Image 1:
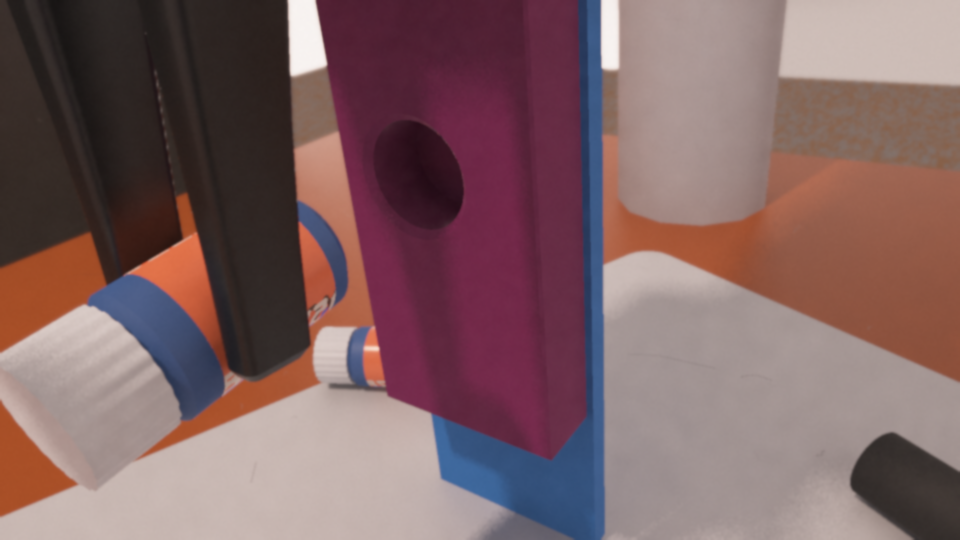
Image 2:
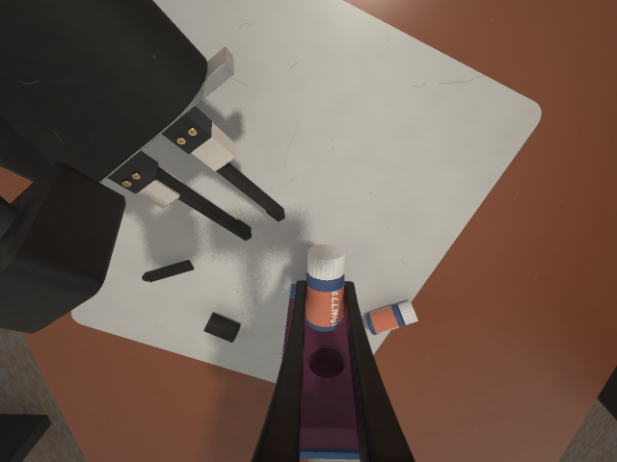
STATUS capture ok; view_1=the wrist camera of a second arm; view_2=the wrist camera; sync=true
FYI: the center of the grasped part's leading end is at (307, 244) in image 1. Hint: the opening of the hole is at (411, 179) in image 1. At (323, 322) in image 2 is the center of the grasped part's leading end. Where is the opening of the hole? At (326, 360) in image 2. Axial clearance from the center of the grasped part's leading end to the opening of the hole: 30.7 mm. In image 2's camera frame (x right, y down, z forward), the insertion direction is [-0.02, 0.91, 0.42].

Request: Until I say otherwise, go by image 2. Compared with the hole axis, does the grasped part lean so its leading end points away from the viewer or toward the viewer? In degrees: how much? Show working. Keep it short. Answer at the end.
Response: Leading end at (323, 322)
30 mm back along its center line: (325, 276)
If it were straight, that would be at (325, 279)
The difference has a component of 3.3 px away from the viewer
At about 1.05 px/mm, that's 3.3 / 1.05 = 3.1 mm
Its tail end leans asin(3.1 / 30) = 6° that way, so its leading end points toward the viewer
Answer: Toward, 6°
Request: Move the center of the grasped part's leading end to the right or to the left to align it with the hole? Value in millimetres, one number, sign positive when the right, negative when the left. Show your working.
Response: Leading end at (323, 322), hole at (326, 360)
Gap along the axis ≈ 30.7 mm
Pushed straight in, it lands at (322, 360)
Its miss has a component of 4.7 px to the left
Scale that way ≈ 1.6 px/mm
Offset = 4.7 / 1.6 = 2.9 mm
Answer: 2.9
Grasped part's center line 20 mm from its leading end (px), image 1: (209, 312)
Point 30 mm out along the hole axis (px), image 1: (298, 239)
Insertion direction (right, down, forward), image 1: [0.56, -0.43, 0.71]
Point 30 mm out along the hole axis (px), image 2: (328, 323)
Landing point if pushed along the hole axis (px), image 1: (423, 181)
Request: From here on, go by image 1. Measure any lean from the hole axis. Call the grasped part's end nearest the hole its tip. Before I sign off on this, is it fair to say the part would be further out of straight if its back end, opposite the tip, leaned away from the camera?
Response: Yes
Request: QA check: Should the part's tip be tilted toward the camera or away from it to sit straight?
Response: The tip should be tilted 3° away from the camera.
